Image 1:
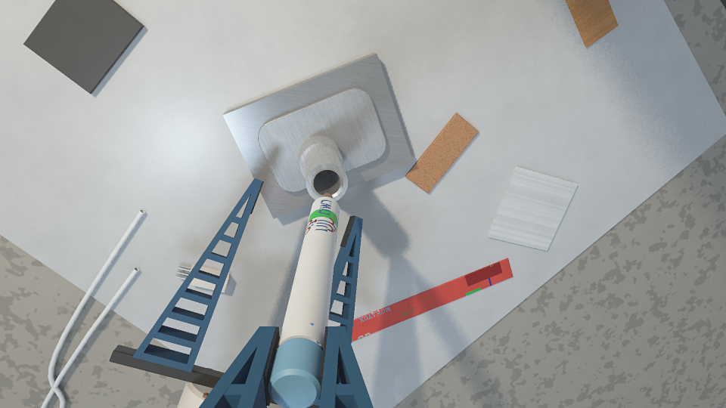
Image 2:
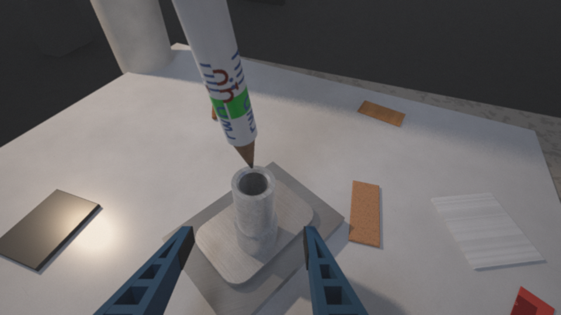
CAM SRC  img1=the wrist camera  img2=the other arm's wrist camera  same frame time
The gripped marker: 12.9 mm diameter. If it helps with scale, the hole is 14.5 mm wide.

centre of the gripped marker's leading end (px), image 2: (251, 167)
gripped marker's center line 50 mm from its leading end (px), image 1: (320, 236)
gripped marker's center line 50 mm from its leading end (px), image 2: (222, 73)
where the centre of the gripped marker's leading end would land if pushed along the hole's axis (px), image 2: (253, 183)
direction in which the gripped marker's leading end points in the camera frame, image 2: [0.10, 0.62, 0.78]
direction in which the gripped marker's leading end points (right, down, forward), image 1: [0.00, -0.38, 0.92]
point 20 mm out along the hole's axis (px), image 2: (251, 153)
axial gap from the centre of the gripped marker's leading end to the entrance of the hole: 12 mm

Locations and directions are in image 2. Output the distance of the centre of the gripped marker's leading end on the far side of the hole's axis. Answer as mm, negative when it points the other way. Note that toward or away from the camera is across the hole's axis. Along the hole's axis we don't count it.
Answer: -1

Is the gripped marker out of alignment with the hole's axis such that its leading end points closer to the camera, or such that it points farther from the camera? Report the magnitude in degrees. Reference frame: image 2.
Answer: farther, 4°

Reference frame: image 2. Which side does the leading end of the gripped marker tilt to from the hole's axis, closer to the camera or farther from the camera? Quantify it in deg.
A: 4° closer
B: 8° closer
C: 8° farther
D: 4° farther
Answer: D
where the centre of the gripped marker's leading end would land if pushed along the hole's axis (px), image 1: (326, 184)
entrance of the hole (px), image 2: (253, 182)
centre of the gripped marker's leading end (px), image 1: (328, 192)
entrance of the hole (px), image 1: (327, 183)

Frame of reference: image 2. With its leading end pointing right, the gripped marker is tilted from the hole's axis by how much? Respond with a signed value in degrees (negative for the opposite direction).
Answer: 8

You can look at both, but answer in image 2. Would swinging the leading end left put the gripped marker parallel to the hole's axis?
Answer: yes
